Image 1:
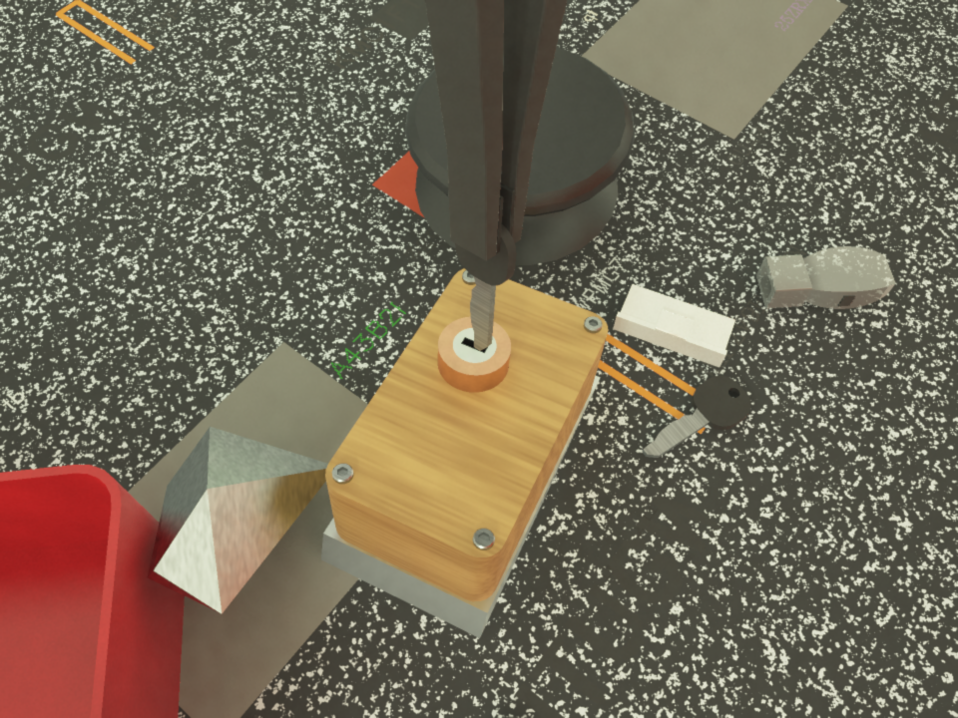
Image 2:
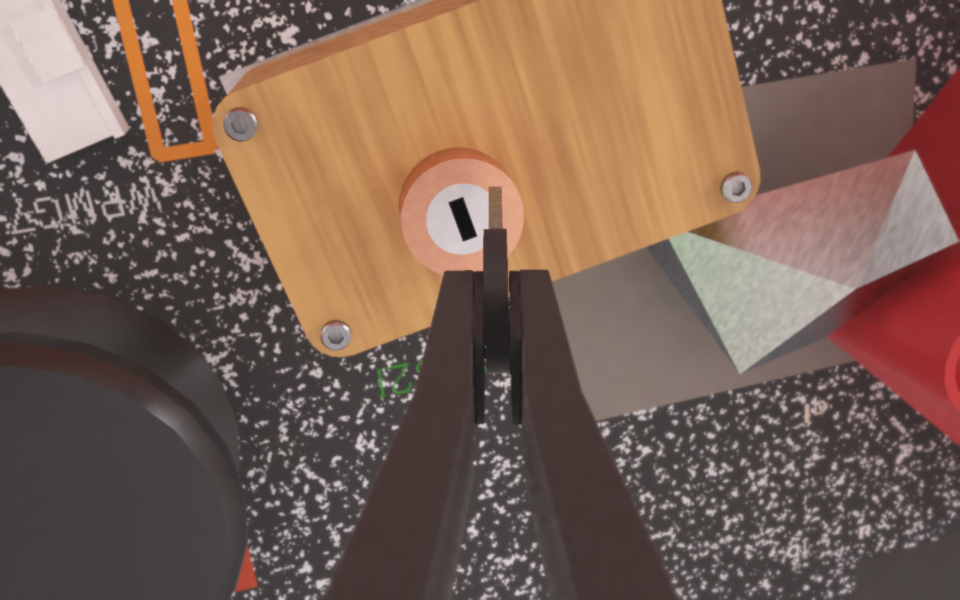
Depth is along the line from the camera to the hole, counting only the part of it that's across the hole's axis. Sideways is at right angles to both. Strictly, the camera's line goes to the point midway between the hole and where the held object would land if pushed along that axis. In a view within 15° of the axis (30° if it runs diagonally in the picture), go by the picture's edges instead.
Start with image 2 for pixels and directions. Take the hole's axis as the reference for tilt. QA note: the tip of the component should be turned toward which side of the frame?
Left
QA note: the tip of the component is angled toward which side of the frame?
Right
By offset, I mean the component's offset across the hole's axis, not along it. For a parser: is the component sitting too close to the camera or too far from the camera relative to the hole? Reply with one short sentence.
It is too close to the camera.
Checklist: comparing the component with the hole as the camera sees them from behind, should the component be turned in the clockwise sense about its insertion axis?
No
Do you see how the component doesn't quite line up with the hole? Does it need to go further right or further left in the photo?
It needs to go further left.
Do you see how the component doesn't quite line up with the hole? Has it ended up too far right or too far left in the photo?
It's ended up too far right.
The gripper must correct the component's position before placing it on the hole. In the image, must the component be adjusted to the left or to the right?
To the left
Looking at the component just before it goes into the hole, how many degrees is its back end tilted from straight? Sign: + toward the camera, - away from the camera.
-5°
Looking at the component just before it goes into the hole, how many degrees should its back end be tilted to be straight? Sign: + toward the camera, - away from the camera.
+5°
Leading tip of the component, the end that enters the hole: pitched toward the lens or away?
Toward the lens
